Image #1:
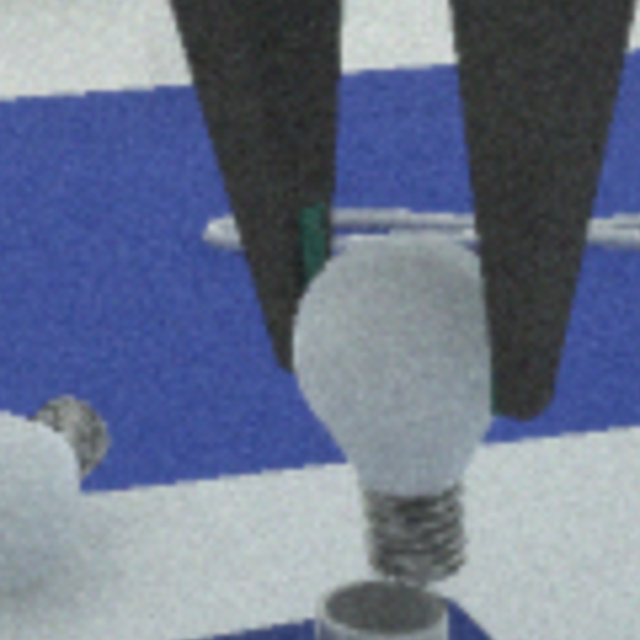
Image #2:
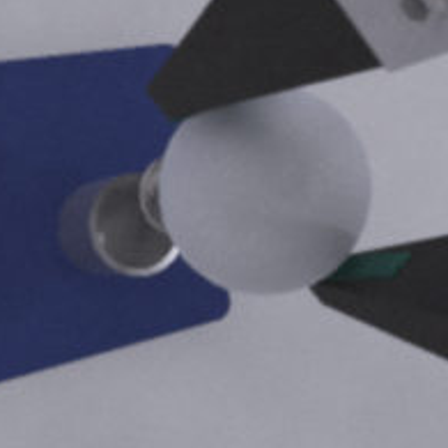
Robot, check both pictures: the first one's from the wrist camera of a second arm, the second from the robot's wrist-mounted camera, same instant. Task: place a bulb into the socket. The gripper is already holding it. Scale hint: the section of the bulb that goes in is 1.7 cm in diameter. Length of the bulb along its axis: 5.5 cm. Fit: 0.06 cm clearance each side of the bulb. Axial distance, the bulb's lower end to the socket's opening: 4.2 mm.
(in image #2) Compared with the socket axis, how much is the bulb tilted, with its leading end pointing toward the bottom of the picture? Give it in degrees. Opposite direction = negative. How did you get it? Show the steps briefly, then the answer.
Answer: Leading end at [176, 194]
50 mm back along its center line: [304, 188]
If it were straight, that would be at [319, 170]
The difference has a component of 16.4 px toward the bottom of the picture
At about 6.72 px/mm, that's 16.4 / 6.72 = 2.4 mm
Its tail end leans asin(2.4 / 50) = 3° that way, so its leading end points toward the top of the picture
So: -3
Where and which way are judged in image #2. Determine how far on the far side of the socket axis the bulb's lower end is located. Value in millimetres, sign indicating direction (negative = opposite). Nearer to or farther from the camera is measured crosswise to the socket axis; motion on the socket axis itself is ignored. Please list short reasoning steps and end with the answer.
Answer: Image #2: leading end at [176, 194], socket at [138, 224]
Image #1: leading end at [415, 562], socket at [381, 606]
Let g be the gap along the axis, d the offset away from image #2's camera, and s the offset downward in image #2
s ≈ -5.1 mm
In image #2 it looks 8.4 mm out along the axis: 0.39 g + 0.92 d + 0.04 s = 8.4
In image #1 it looks 7.0 mm out along the axis: 0.89 g + 0.14 d - 0.43 s = 7.0
Solving: g = 4.2 mm, d = 7.6 mm
So: 7.6
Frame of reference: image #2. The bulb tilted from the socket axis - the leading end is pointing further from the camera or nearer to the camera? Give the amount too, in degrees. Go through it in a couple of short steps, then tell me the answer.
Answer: If it were straight, the bulb would be seen about 26° from end-on
It's seen about 22° from end-on
Its tail end leans 26 - 22 = 4° nearer to the camera, so its leading end points further from the camera
So: 4° further
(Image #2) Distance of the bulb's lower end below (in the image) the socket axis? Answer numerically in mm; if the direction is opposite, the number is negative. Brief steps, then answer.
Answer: Leading end at [176, 194], socket at [138, 224]
Gap along the axis ≈ 4.2 mm
Pushed straight in, it lands at [168, 195]
Its miss has a component of 24.7 px toward the top of the picture
Scale that way ≈ 4.86 px/mm
Offset = 24.7 / 4.86 = 5.1 mm
So: -5.1
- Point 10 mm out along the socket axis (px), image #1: [381, 549]
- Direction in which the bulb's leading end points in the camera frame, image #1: [0.06, 0.88, 0.47]
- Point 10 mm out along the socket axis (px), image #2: [158, 222]
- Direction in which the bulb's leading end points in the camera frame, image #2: [-0.42, -0.08, 0.91]
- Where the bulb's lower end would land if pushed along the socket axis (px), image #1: [415, 586]
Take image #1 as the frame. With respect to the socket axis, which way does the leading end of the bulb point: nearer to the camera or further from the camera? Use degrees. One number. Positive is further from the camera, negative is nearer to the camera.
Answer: 4
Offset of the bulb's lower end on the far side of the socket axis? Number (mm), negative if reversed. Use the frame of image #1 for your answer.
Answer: 7.2
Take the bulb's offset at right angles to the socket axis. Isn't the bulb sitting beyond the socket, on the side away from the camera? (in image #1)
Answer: Yes
